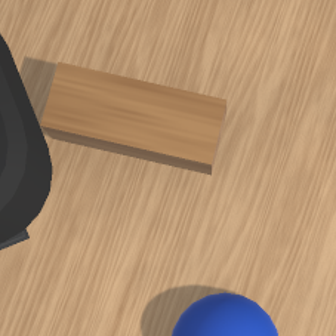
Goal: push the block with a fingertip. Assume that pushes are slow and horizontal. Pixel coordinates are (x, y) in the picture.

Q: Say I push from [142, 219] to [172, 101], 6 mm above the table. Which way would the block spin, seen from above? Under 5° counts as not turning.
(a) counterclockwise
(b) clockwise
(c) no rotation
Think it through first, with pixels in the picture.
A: In the picture, it goes mostly up.
The center of mass is at [137, 120].
The push's line passes right of the center of mass.
Pushing up, right of the center of mass, turns it counterclockwise.
Answer: a
